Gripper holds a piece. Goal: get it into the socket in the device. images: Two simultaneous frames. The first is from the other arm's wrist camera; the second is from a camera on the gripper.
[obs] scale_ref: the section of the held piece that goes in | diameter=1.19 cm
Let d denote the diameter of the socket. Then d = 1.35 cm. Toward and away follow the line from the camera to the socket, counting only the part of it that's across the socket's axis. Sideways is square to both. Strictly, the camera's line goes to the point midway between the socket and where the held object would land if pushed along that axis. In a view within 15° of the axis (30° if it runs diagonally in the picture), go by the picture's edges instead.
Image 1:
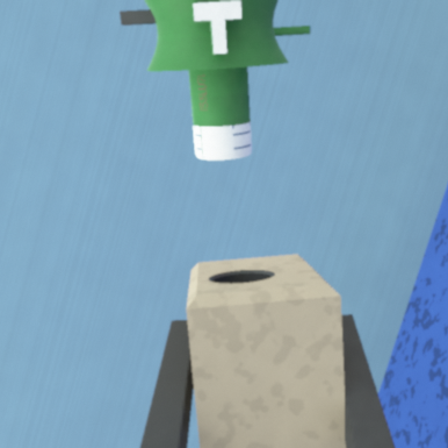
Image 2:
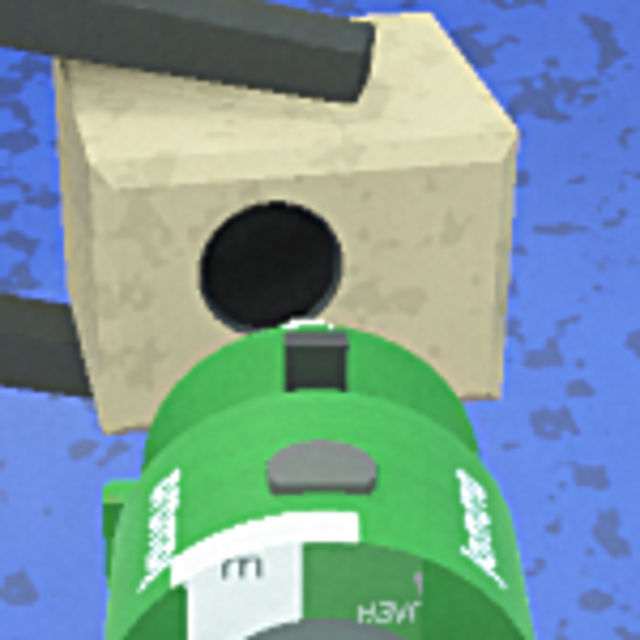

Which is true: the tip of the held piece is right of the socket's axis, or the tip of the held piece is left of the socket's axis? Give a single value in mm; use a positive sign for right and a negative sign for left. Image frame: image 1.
-1.8

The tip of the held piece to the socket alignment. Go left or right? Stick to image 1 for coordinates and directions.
Right

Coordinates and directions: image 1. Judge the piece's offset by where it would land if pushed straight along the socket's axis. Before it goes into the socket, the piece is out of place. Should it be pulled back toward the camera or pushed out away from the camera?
Pushed out

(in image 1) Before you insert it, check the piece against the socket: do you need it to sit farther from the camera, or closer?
Farther

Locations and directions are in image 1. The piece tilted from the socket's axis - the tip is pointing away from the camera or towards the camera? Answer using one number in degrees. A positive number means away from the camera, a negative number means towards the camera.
10

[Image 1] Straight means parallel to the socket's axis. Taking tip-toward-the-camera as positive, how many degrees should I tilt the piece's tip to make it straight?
10 degrees
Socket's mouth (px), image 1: [241, 276]
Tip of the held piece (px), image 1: [224, 154]
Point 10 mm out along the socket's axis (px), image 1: [238, 231]
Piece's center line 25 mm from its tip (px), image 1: [215, 24]
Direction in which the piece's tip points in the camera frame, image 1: [0.05, 0.92, 0.38]
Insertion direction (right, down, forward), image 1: [0.07, 0.97, 0.21]
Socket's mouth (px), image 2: [271, 270]
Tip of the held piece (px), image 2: [306, 377]
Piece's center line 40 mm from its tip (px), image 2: [317, 632]
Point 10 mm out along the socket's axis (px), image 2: [290, 314]
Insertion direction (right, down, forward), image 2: [-0.19, -0.55, 0.81]
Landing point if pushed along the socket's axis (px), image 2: [254, 255]
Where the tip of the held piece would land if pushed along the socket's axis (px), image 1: [233, 278]

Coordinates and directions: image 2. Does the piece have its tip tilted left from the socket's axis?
No

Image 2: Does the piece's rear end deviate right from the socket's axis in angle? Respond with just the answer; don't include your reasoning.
No

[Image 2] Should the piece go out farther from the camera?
Yes

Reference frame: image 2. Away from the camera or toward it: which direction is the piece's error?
Toward the camera.
